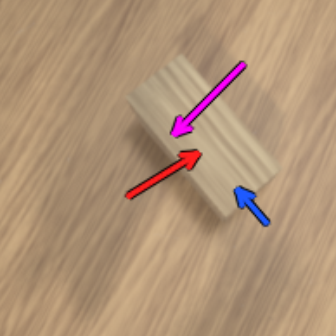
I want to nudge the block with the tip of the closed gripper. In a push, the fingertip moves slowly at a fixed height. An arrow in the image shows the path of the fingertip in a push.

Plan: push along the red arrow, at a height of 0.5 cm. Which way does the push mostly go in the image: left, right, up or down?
right

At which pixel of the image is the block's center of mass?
(203, 142)

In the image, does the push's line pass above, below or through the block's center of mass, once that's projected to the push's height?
Through it

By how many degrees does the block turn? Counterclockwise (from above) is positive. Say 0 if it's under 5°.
0
